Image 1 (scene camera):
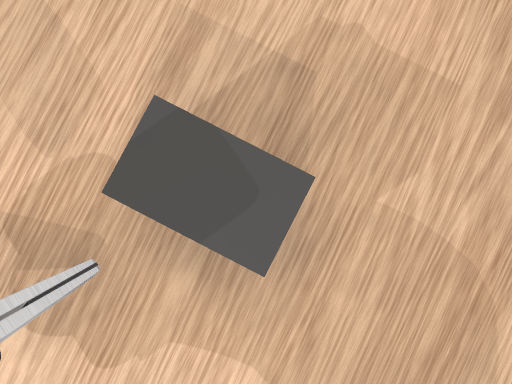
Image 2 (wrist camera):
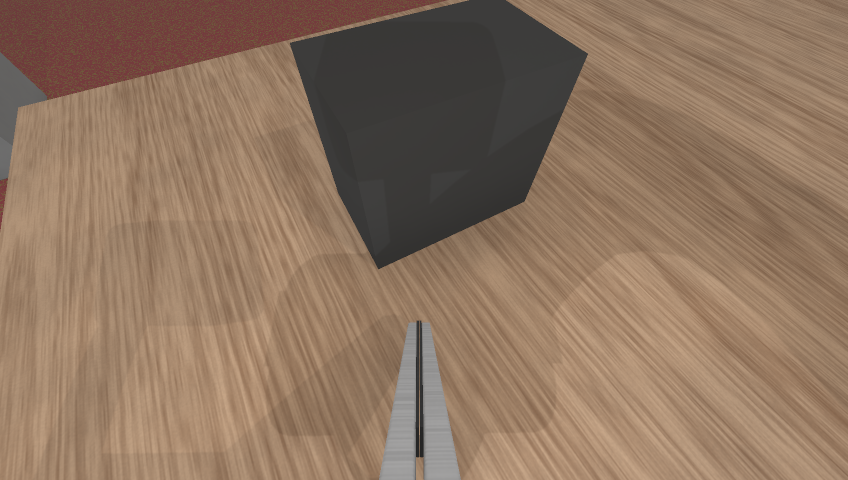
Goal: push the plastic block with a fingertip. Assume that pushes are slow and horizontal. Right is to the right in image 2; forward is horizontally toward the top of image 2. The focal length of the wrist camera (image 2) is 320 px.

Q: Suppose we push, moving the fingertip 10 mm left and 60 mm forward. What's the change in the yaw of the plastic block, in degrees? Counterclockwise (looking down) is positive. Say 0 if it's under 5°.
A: -23

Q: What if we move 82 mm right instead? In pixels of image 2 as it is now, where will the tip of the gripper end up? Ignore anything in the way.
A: (648, 333)

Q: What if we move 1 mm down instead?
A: (419, 333)

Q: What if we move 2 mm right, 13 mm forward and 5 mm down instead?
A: (425, 304)

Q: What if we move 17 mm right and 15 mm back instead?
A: (469, 377)

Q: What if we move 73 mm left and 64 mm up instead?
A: (30, 230)
